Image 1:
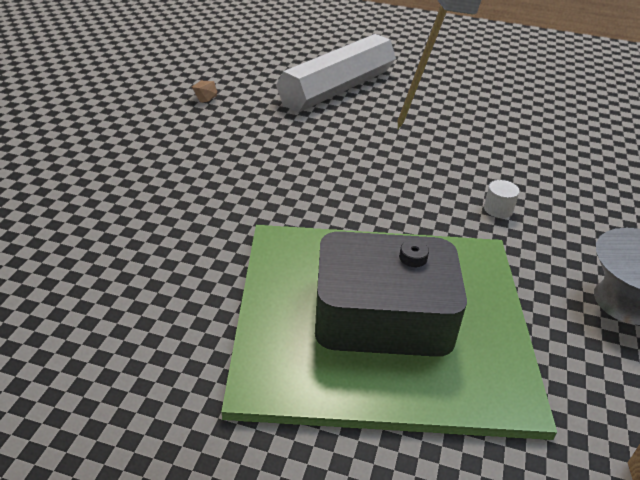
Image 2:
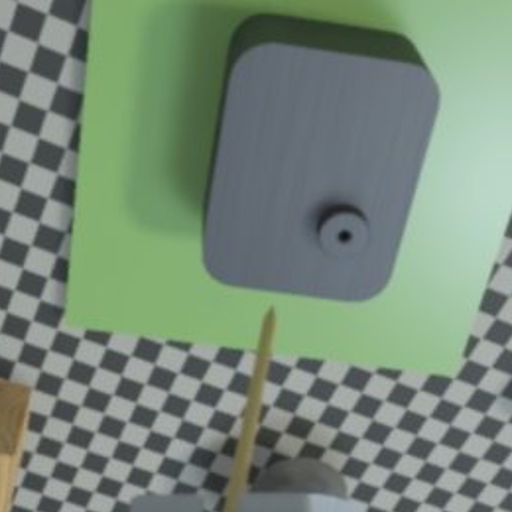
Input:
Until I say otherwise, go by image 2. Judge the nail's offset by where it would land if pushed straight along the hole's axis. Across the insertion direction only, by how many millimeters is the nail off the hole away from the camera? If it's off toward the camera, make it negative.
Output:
-28.4 mm
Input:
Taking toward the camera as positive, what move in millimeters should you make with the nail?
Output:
-28.4 mm
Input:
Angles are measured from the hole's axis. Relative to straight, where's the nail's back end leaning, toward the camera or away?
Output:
It's leaning away from the camera.
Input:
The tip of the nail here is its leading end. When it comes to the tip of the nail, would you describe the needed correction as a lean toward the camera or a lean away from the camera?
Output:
Away
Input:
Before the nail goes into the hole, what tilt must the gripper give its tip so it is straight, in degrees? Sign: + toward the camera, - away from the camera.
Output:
-6°
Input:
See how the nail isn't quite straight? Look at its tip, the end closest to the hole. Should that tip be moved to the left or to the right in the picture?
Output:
Left
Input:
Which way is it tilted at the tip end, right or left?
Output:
right
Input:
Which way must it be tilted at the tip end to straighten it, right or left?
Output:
left
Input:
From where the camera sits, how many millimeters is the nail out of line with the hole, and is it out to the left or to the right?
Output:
18.1 mm, to the left
